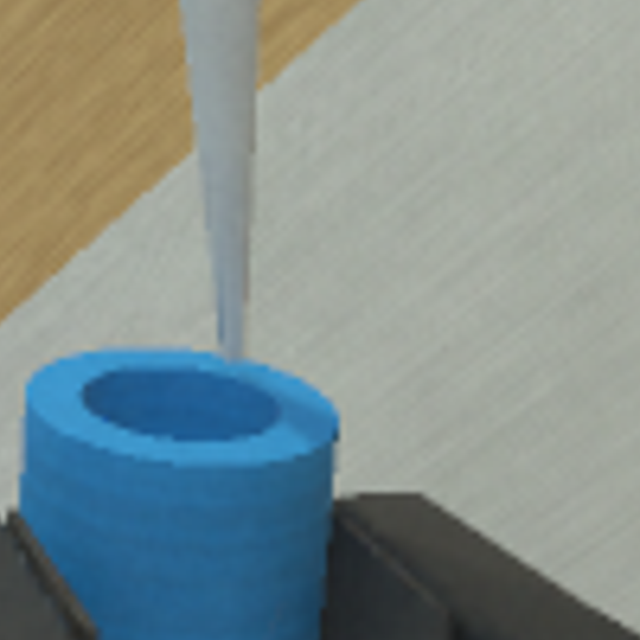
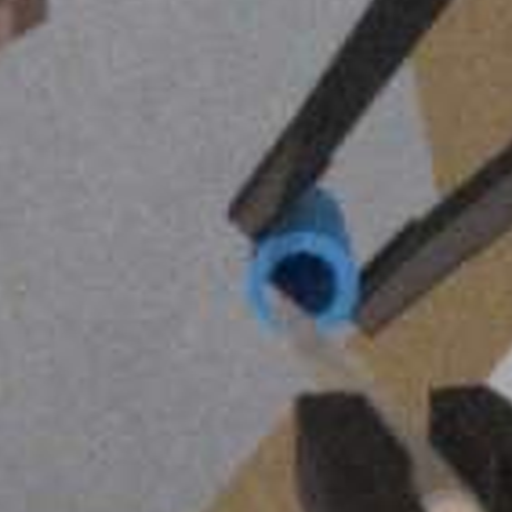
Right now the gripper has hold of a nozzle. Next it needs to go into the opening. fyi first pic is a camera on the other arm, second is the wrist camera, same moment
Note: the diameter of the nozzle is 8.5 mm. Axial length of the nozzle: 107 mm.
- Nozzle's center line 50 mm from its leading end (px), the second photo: (329, 368)
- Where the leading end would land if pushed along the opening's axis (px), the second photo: (267, 285)
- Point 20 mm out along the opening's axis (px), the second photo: (304, 314)
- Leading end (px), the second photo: (267, 287)
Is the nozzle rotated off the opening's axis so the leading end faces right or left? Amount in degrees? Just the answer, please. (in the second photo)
Left, 11.3 degrees
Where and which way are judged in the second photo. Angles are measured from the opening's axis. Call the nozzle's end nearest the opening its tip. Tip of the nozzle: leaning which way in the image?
Left
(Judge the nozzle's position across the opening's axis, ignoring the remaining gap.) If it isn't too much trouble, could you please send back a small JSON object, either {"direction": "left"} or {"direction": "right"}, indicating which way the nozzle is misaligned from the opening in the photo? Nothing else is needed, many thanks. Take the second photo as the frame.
{"direction": "left"}
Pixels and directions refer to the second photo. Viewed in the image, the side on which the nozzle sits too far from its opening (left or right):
Left
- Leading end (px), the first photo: (233, 356)
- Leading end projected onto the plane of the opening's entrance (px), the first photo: (231, 377)
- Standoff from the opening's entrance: 1.6 mm
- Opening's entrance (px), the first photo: (179, 402)
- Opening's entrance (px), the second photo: (302, 285)
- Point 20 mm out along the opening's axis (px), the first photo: (200, 126)
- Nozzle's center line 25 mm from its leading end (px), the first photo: (221, 33)
